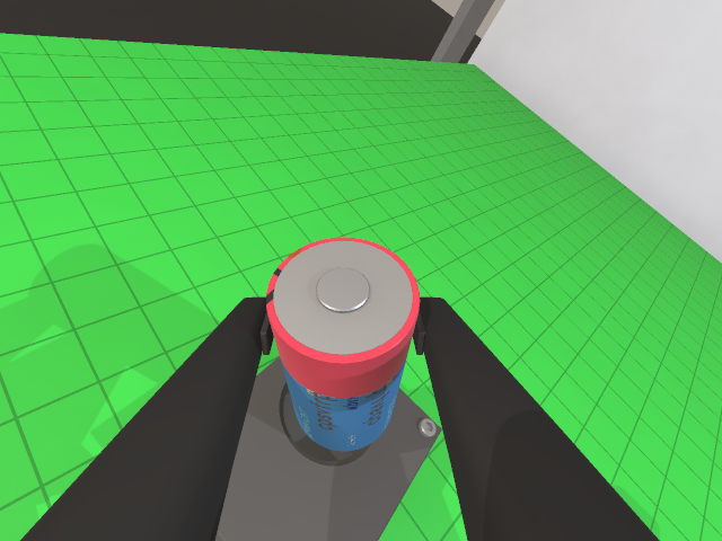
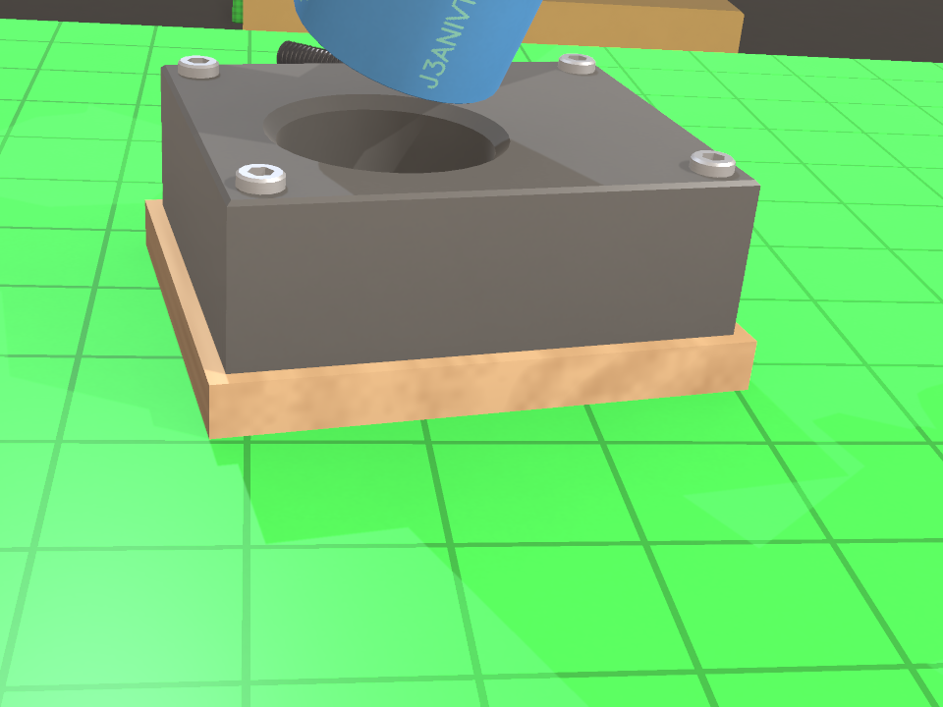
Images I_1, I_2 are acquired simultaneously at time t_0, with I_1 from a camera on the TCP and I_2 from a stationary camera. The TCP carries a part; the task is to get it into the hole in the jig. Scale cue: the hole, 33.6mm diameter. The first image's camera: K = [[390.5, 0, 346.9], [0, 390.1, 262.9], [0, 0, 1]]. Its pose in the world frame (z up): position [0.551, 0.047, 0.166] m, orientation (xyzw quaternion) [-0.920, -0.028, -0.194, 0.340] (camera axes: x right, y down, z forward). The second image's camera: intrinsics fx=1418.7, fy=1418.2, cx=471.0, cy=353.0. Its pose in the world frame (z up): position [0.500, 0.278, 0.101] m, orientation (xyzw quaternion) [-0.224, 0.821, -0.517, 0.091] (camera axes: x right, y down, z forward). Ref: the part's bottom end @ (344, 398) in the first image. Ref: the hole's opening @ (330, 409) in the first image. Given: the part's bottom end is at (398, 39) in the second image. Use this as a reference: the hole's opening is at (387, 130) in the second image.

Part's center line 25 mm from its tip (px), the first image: (343, 365)
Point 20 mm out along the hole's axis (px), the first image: (351, 387)
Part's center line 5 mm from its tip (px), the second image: (411, 10)
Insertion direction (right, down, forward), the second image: [-0.08, 0.89, 0.45]
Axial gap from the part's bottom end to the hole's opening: 0.014 m
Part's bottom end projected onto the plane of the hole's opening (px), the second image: (393, 128)
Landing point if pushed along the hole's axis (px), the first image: (329, 413)
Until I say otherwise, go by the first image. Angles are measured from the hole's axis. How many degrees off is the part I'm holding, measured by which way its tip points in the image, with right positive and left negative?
21.9°
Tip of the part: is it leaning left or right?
Right.
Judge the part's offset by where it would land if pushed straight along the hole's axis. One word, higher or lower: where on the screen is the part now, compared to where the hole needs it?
lower
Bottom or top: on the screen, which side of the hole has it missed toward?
bottom
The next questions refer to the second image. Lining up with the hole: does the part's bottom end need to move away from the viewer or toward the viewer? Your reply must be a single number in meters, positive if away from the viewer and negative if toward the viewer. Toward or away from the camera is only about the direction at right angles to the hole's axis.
-0.001
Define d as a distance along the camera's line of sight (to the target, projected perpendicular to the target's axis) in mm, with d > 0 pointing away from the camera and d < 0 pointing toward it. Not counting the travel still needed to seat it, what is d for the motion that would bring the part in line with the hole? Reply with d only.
-1
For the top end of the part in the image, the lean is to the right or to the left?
right
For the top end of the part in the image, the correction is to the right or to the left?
left
